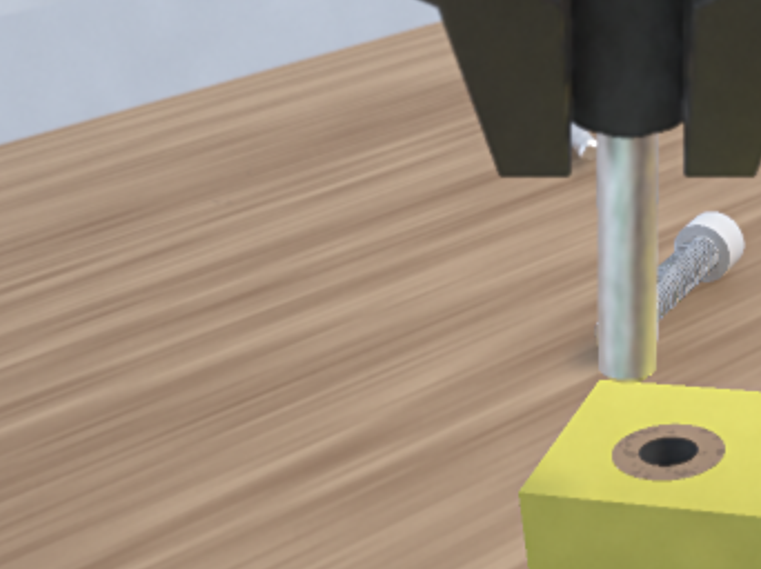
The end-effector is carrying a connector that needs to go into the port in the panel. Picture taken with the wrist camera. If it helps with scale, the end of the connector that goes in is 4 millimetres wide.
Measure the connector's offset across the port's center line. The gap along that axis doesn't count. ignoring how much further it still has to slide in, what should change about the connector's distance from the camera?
make it farther

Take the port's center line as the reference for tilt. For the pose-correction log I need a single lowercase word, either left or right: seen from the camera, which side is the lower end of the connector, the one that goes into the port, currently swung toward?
left

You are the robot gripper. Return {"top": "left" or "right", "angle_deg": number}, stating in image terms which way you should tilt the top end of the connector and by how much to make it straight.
{"top": "left", "angle_deg": 5}

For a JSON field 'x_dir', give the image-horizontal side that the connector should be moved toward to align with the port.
right

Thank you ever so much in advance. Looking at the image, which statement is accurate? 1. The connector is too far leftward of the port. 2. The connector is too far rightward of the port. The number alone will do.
1

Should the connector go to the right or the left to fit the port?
It should go to the right.
